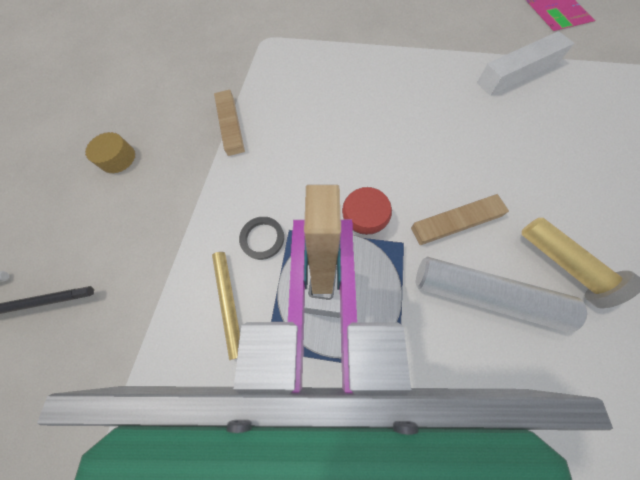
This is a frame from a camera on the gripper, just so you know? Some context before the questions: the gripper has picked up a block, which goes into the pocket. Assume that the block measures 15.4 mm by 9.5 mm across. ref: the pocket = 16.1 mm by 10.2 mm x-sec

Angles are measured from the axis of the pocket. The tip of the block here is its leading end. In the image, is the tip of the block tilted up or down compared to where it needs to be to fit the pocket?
down

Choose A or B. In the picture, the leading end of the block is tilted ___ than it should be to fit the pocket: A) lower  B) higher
A

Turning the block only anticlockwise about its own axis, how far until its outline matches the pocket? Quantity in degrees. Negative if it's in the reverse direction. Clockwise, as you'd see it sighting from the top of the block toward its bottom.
-7.8

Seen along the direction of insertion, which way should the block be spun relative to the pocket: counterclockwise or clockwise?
It should be spun clockwise.

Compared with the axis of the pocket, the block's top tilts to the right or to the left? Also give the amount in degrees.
Right, 2.4°

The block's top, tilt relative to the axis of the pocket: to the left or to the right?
Right
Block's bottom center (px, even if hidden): (322, 278)
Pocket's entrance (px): (322, 280)
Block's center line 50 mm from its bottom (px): (322, 233)
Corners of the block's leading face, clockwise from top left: (314, 265), (330, 265), (330, 292), (314, 292)
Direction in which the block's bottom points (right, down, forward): [0.01, 0.42, 0.91]
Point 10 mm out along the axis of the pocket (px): (321, 275)
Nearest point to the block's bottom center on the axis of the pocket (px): (322, 278)
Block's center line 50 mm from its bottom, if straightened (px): (315, 245)
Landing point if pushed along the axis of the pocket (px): (322, 280)
